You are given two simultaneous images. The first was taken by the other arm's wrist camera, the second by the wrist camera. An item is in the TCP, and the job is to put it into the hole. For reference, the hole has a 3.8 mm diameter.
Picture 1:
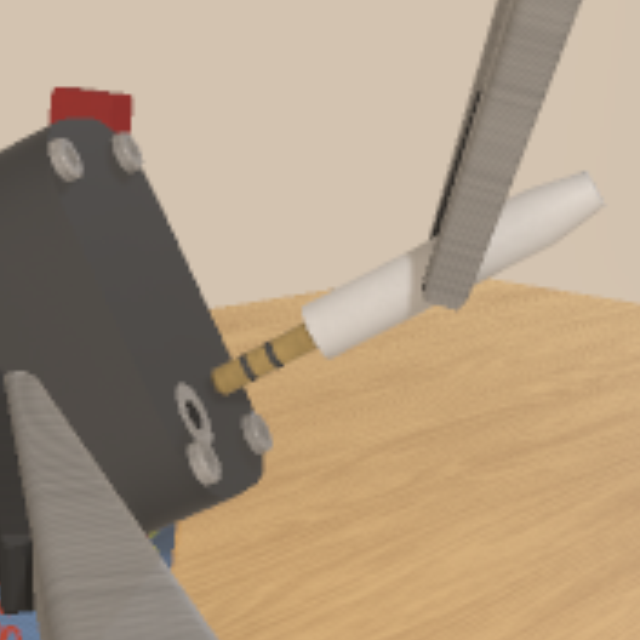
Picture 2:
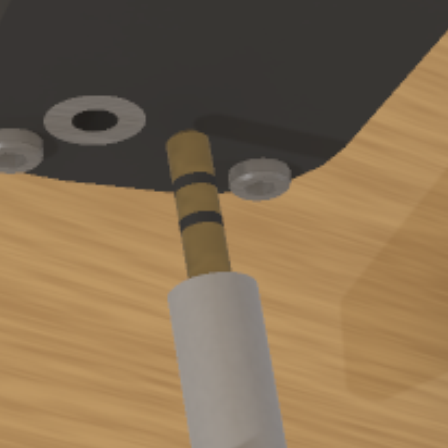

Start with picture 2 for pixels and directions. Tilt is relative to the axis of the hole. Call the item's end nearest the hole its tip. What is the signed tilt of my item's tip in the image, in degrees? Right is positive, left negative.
-5°

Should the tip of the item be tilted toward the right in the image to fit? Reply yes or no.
yes

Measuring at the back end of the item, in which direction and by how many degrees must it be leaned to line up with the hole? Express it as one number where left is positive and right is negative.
+5°

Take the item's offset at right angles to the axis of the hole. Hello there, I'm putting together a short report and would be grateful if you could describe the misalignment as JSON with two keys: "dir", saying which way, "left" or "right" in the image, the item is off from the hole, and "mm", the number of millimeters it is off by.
{"dir": "right", "mm": 7}

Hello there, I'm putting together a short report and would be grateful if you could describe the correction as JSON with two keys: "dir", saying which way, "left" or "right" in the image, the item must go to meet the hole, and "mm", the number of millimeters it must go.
{"dir": "left", "mm": 7}
